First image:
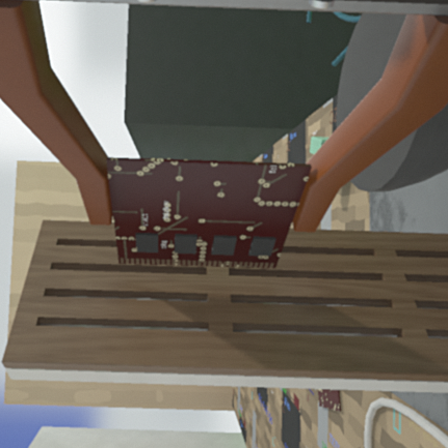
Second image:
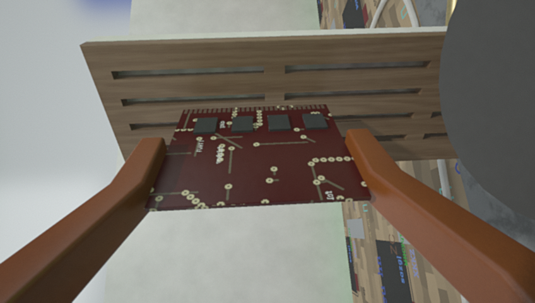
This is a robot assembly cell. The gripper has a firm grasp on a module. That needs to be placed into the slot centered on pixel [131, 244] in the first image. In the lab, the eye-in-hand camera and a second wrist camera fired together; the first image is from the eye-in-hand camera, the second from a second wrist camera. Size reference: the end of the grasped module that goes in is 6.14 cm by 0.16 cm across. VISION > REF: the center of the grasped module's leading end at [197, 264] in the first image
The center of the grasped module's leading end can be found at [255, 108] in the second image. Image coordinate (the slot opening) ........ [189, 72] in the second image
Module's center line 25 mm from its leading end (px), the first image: [201, 225]
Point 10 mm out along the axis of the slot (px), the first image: [130, 229]
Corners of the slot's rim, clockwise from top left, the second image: [110, 71], [264, 66], [264, 74], [113, 79]
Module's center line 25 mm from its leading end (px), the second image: [256, 140]
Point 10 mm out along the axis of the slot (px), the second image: [184, 81]
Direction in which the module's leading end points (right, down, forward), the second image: [-0.06, -0.59, 0.80]
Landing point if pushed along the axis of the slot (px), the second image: [255, 101]
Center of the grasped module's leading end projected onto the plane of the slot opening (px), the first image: [196, 274]

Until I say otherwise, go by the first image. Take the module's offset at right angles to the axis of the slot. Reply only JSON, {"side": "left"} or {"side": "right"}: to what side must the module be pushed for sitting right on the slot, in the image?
{"side": "left"}

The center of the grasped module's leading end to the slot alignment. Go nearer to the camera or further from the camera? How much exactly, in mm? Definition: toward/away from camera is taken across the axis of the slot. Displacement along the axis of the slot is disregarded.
Further, 15 mm

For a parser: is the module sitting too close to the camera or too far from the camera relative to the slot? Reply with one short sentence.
It is too close to the camera.

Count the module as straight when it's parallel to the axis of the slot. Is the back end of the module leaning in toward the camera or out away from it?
toward
